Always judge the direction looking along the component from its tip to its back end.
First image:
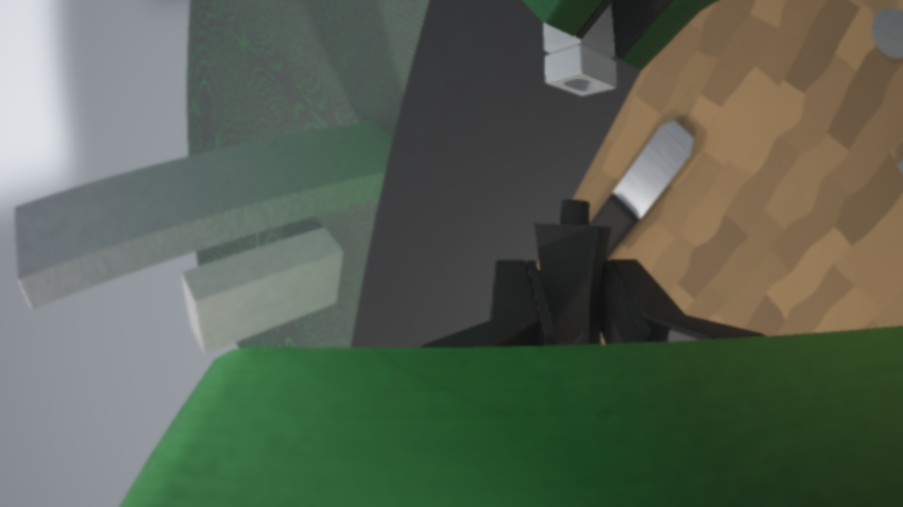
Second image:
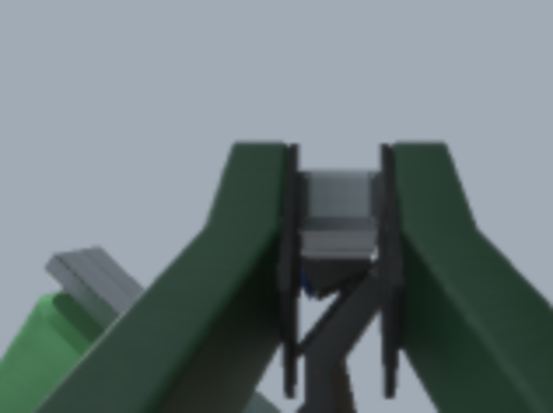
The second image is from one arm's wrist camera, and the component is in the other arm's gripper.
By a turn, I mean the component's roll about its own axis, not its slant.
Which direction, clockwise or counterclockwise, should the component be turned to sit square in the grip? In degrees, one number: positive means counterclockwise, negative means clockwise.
25
